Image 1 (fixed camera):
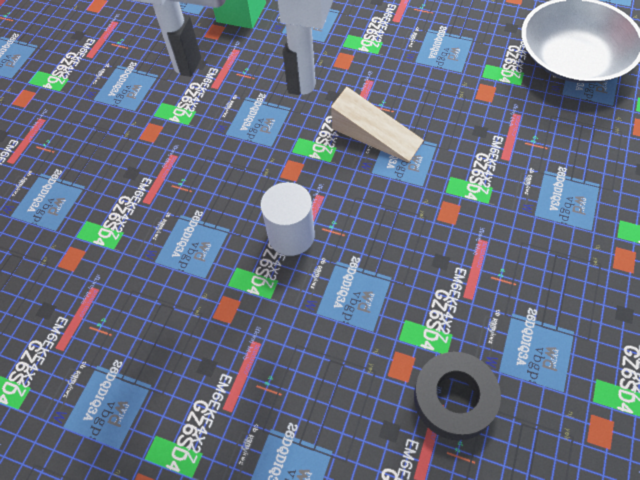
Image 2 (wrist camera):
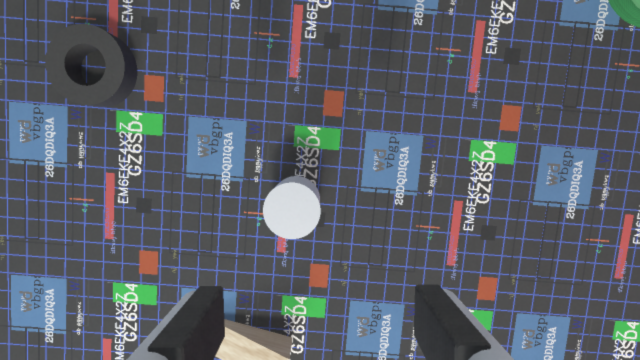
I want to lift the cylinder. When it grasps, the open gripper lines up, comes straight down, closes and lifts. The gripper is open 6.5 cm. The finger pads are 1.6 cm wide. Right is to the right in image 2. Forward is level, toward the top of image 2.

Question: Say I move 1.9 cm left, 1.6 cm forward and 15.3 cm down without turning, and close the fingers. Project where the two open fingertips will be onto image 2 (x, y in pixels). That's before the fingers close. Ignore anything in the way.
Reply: (253, 197) and (336, 197)

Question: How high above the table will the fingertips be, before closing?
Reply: 2.8 cm

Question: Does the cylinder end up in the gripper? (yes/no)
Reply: yes

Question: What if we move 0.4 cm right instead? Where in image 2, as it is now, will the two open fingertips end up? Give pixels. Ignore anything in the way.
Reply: (236, 312) and (425, 310)

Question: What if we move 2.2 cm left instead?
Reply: (160, 312) and (350, 310)

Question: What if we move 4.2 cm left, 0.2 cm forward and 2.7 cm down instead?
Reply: (140, 277) and (295, 276)

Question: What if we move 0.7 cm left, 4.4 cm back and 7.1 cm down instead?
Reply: (248, 324) and (364, 323)
